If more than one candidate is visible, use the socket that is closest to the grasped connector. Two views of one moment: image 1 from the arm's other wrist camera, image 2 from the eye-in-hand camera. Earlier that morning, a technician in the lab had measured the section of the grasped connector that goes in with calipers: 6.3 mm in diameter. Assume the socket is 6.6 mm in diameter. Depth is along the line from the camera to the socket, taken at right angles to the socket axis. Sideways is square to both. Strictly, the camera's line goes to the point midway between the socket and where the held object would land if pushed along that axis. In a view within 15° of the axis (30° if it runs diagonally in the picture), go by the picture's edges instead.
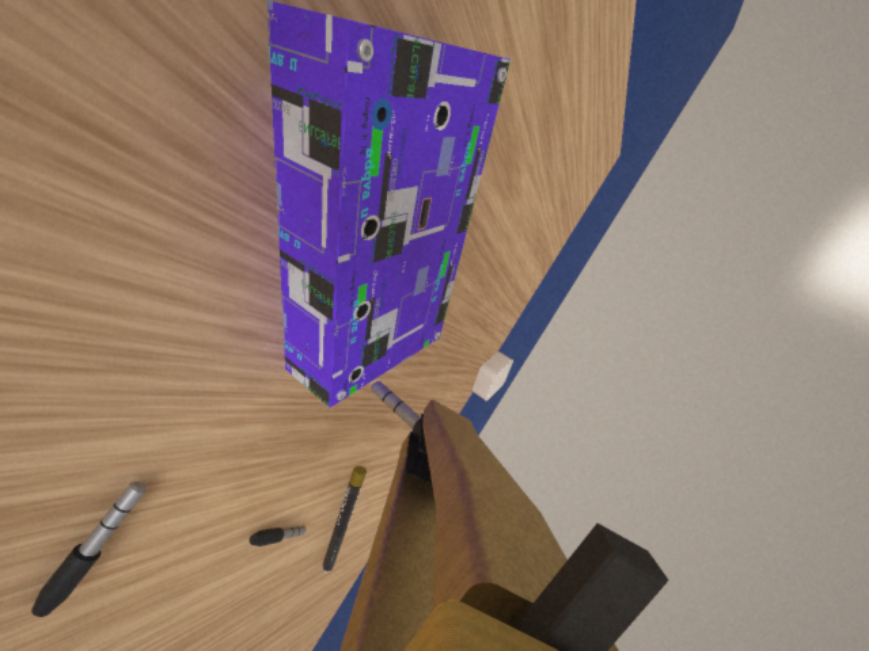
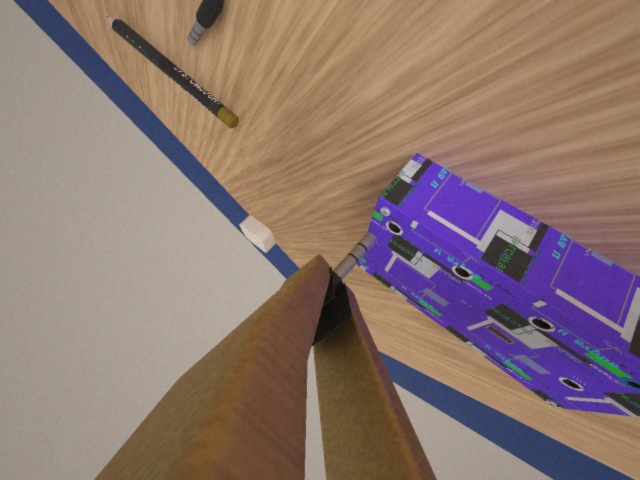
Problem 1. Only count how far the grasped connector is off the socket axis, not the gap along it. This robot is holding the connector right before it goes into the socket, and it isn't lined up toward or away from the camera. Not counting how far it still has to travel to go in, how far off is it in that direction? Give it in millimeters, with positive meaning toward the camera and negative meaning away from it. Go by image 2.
-7.5 mm

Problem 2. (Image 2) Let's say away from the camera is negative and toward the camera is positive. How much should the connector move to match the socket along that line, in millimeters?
+7.5 mm

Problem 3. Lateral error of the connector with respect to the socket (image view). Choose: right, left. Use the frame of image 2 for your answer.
Left

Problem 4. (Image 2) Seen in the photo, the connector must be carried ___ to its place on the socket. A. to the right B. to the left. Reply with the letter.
A

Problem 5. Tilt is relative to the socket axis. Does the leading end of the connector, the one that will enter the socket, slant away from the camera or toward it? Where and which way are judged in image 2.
away

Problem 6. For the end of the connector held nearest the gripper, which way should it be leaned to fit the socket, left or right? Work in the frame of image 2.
right
